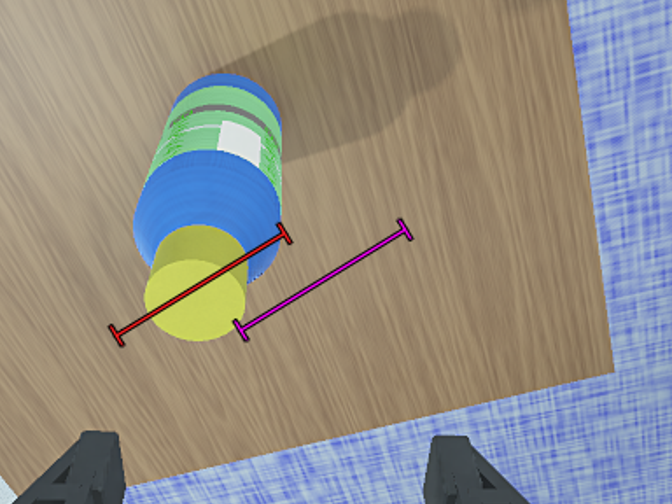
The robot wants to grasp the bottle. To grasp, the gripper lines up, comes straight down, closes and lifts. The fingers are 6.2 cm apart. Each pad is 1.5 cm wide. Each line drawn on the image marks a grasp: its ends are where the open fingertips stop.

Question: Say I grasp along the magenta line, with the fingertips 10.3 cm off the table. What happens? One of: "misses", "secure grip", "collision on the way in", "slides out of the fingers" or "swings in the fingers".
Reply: misses
